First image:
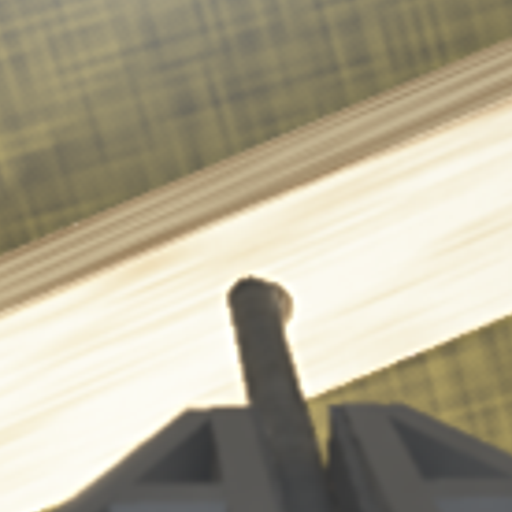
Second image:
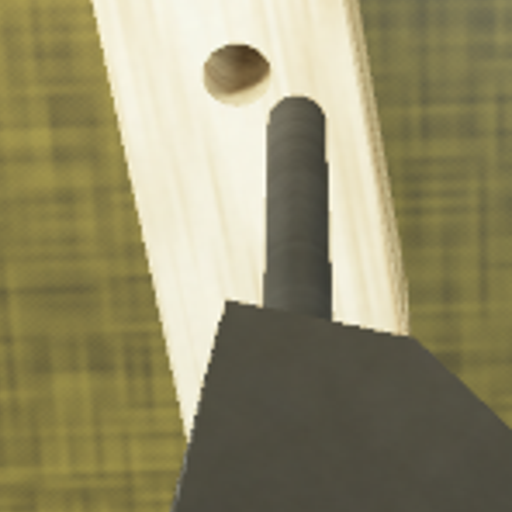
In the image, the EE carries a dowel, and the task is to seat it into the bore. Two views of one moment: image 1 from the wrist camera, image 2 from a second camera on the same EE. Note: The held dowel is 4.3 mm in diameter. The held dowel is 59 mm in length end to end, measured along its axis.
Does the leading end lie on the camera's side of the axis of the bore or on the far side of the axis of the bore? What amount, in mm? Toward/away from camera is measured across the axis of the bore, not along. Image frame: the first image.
camera's side, 4.7 mm

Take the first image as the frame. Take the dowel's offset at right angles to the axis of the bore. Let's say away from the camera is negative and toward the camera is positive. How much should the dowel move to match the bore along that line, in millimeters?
-4.7 mm

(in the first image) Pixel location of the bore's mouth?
(265, 308)

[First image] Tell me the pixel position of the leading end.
(250, 299)

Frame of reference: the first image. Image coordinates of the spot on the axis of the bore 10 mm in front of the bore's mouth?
(276, 343)

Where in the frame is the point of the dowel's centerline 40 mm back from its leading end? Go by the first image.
(297, 489)

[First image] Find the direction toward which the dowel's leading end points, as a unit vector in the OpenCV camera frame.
[-0.01, -0.21, 0.98]

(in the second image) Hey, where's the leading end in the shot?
(296, 121)

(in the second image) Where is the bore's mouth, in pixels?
(236, 75)

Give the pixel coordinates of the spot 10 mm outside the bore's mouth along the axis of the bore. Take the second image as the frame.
(234, 135)

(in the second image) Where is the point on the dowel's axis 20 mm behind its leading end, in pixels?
(297, 263)

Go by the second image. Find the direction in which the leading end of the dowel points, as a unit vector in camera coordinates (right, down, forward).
[0.00, -0.31, 0.95]

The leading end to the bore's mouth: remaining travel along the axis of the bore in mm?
10.3 mm

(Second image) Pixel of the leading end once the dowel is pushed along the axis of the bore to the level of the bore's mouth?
(295, 60)

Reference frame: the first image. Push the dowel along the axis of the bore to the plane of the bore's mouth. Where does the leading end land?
(241, 265)

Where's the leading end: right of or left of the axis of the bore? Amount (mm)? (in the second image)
right, 4.6 mm

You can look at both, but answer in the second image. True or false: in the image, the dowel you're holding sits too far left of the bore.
False
